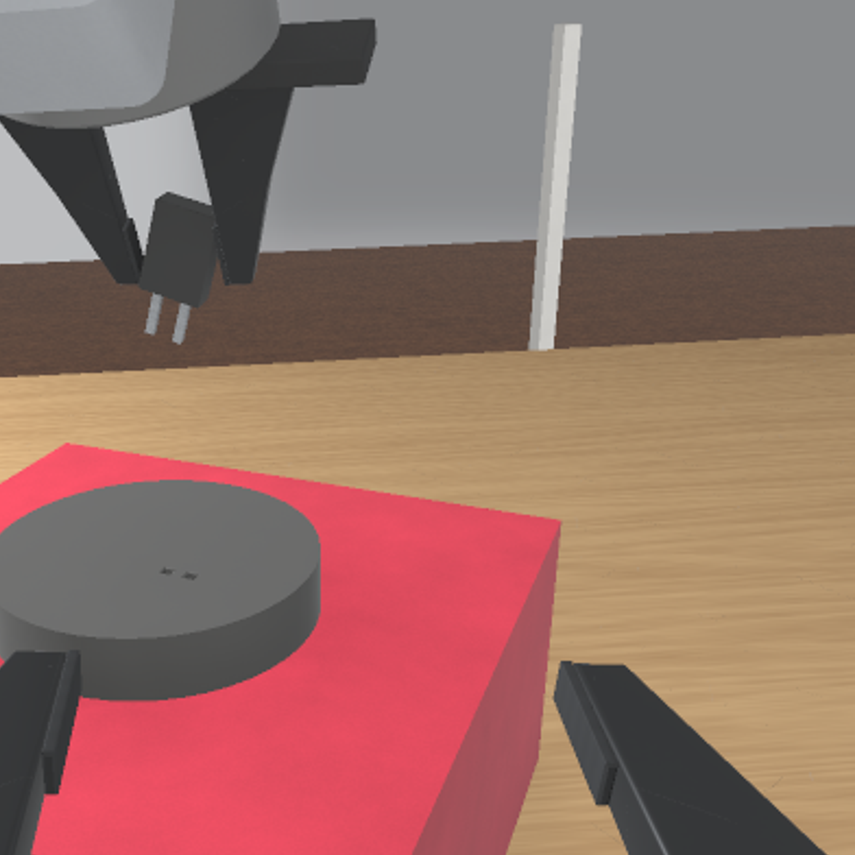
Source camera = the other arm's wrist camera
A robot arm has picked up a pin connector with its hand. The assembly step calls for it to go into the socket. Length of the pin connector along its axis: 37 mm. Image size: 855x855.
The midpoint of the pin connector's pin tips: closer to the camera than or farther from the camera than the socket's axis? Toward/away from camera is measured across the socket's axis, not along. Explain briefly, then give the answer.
Leading end at [164, 336], socket at [179, 573]
Gap along the axis ≈ 75.6 mm
Pushed straight in, it lands at [180, 579]
Its miss has a component of 6.5 px closer to the camera
Scale that way ≈ 1.59 px/mm
Offset = 6.5 / 1.59 = 4.1 mm
Answer: Closer

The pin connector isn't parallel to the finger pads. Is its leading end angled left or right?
Left

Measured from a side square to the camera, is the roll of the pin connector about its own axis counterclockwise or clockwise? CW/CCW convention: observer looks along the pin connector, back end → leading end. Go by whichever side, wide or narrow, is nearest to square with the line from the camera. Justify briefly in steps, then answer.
Across its leading end, its midline runs from [146, 330] to [181, 342]
Square to the camera, that would run from [145, 332] to [182, 340]
So it's rolled about 15° clockwise
Answer: Clockwise

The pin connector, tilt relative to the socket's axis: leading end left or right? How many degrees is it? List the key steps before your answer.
Leading end at [164, 336]
30 mm back along its center line: [186, 232]
If it were straight, that would be at [156, 225]
The difference has a component of 29.3 px right
At about 3.86 px/mm, that's 29.3 / 3.86 = 7.6 mm
Its back end leans asin(7.6 / 30) = 15° that way, so its leading end points left
Answer: 15 degrees left

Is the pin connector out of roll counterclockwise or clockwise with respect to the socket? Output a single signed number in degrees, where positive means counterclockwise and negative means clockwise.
+10

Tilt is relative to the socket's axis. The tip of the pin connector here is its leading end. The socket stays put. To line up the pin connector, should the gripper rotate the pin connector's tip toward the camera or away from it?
Rotate the tip 9° toward the camera.

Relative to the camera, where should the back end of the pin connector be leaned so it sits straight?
Away from the camera

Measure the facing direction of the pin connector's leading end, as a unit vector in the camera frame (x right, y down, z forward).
[-0.24, 0.83, 0.51]

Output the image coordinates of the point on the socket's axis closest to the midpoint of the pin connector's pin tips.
[162, 332]
